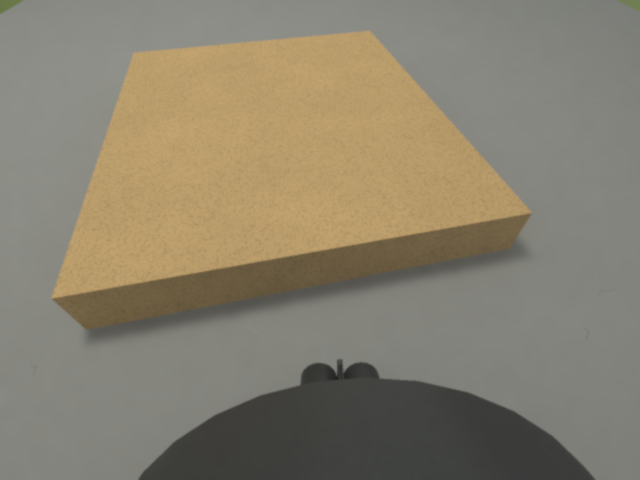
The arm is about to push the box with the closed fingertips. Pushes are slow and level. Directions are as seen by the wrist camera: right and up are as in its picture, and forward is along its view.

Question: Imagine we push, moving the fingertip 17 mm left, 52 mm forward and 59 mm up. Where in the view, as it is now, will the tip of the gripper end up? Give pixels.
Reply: (298, 210)

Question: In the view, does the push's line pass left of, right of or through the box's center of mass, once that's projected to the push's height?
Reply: Through it

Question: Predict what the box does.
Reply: It slides along with almost no turn.
